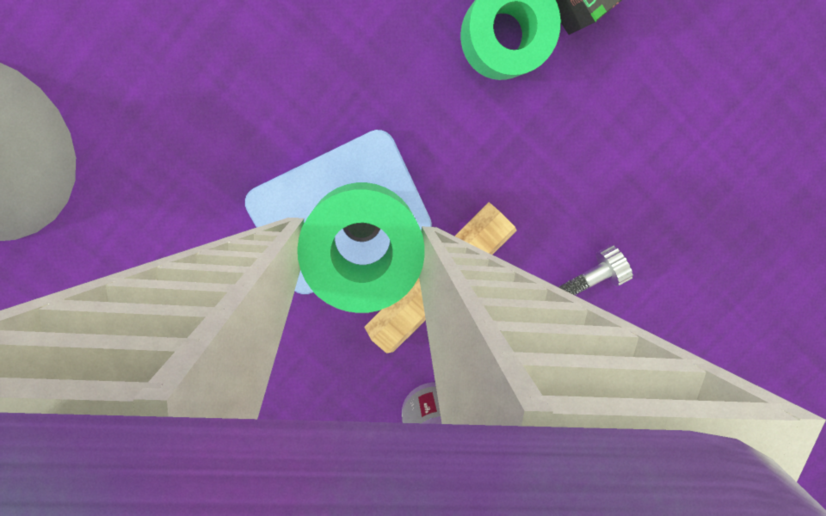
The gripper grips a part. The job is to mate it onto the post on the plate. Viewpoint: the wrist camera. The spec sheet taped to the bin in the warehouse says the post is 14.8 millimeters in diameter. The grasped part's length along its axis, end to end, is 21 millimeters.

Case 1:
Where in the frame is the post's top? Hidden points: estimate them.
(361, 223)
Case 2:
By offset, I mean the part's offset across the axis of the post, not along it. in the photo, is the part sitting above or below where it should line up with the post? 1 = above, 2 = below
2
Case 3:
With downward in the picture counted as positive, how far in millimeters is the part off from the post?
+1.6 mm
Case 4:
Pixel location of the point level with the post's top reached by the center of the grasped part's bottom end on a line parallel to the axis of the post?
(363, 227)
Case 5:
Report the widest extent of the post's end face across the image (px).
30 px
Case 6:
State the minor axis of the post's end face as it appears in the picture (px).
29 px
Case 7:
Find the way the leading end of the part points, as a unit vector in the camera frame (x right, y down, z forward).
[-0.09, -0.25, 0.96]
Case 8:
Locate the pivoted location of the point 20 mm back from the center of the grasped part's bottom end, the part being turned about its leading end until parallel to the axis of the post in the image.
(361, 252)
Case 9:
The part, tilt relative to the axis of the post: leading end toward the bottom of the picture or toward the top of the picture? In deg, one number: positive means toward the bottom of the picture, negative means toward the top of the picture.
0
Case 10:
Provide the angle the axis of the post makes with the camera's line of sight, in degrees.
11°
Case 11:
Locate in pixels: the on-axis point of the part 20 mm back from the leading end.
(361, 252)
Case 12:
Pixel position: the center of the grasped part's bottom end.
(362, 238)
